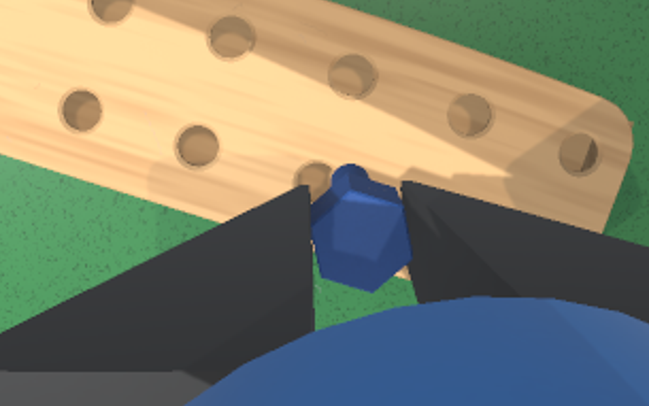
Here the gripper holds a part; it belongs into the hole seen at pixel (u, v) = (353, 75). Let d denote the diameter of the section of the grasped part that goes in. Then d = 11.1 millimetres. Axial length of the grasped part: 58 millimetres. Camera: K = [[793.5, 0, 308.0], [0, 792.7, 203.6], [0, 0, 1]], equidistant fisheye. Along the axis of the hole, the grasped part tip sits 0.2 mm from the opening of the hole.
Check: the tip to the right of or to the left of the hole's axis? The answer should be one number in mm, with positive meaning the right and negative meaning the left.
0
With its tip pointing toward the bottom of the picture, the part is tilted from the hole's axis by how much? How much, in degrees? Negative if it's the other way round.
-0.1
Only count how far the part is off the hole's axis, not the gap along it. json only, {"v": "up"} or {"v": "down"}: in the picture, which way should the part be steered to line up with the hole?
{"v": "up"}
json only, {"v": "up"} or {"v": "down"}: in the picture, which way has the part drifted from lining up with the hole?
{"v": "down"}
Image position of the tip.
(350, 183)
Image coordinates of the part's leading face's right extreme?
(370, 183)
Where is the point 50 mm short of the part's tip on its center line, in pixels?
(360, 232)
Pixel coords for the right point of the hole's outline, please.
(374, 75)
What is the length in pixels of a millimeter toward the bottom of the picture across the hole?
3.7
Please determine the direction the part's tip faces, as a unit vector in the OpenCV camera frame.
[0.01, -0.24, 0.97]
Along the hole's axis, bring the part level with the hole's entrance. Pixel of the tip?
(350, 182)
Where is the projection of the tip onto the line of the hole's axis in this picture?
(353, 75)
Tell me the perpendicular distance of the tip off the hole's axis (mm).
30 mm
